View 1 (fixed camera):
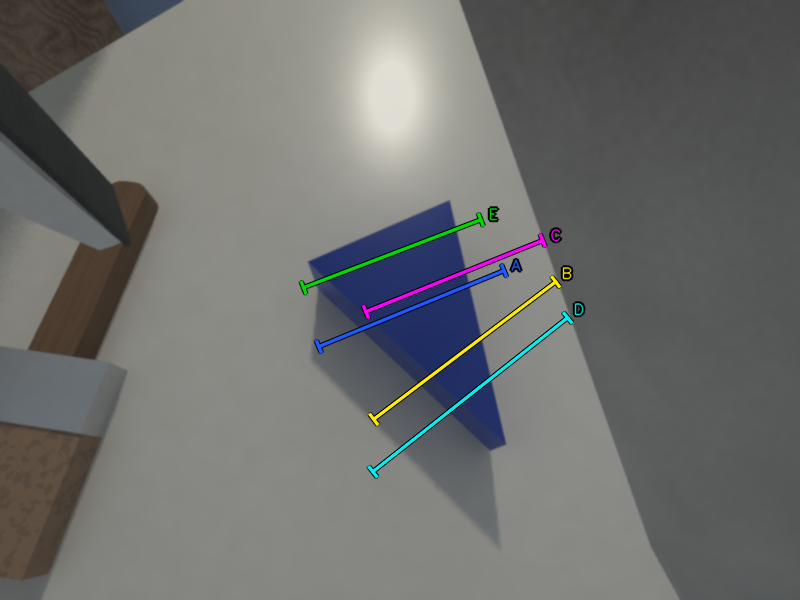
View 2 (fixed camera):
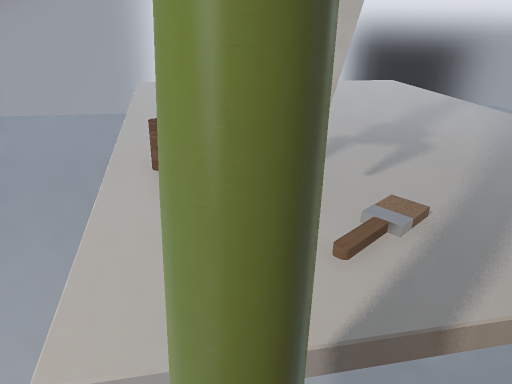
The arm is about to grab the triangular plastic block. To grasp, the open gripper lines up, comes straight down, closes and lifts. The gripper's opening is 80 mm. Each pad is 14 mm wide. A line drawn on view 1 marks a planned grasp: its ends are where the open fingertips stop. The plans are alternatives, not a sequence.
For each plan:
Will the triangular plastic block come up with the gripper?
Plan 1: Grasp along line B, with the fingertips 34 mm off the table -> No.
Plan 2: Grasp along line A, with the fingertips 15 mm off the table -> Yes.
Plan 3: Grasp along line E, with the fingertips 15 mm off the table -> Yes.
